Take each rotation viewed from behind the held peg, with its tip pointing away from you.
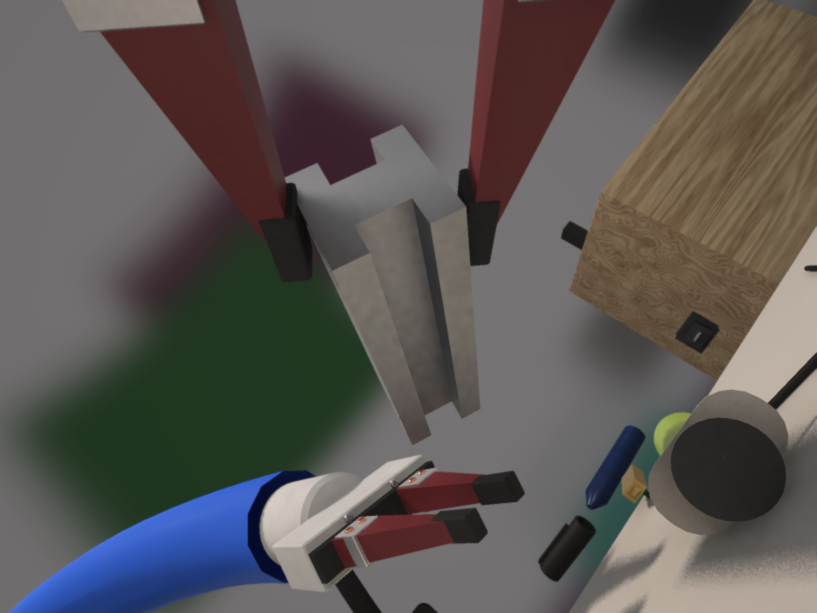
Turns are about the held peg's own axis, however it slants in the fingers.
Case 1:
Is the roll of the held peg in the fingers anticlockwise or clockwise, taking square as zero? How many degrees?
Anticlockwise, 21 degrees

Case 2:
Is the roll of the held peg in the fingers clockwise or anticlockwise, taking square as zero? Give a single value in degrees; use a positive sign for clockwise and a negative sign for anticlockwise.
-21
